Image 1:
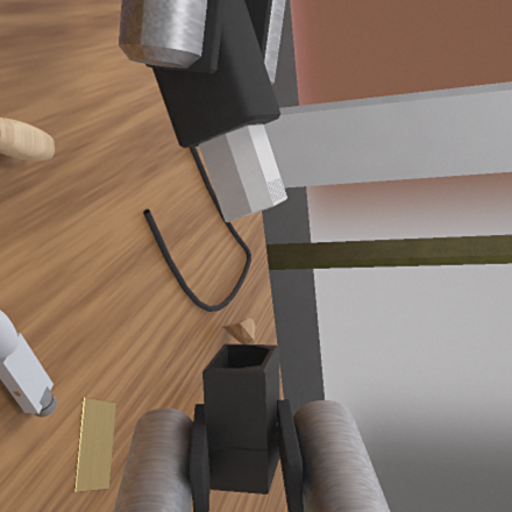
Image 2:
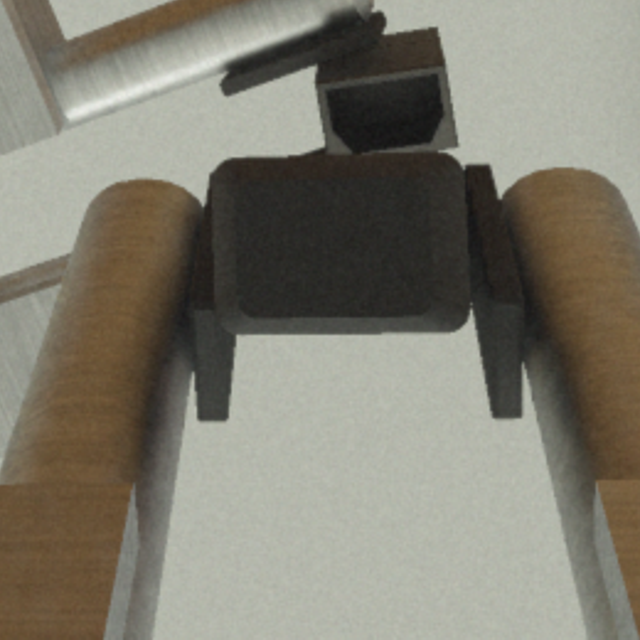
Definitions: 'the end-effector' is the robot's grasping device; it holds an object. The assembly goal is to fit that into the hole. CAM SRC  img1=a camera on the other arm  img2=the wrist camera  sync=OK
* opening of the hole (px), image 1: (242, 356)
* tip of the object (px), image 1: (259, 209)
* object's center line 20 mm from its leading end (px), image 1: (221, 96)
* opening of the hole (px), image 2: (386, 115)
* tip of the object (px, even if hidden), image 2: (371, 221)
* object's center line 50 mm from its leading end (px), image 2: (335, 245)
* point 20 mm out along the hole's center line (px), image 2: (388, 160)
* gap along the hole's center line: 27 mm
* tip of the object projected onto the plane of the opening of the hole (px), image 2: (371, 151)
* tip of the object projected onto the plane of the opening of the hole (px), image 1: (263, 361)
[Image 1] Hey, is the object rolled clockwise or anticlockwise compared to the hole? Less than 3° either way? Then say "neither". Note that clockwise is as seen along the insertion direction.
clockwise
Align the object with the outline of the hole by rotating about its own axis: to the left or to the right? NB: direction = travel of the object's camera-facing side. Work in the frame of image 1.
right
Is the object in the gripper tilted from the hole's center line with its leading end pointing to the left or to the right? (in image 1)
right
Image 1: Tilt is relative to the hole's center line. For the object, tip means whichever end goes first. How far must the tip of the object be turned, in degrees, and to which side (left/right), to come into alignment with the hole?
17 degrees, left
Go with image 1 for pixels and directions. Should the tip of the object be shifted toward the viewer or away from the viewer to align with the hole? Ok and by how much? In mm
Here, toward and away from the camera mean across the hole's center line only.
away, 3 mm
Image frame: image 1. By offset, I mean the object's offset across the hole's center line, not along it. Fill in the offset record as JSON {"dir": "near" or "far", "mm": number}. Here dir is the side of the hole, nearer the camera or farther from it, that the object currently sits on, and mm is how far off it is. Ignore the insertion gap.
{"dir": "near", "mm": 3}
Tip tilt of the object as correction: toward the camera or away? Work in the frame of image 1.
As correction, the tip should be tilted 3° away from the camera.
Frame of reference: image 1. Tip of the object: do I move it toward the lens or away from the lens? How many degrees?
Away from the lens, 3°
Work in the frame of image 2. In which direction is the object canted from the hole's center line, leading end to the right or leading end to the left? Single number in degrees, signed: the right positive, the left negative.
3
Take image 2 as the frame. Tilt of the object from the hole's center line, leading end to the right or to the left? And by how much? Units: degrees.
right, 3°
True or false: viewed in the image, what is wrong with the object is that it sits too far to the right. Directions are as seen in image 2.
False
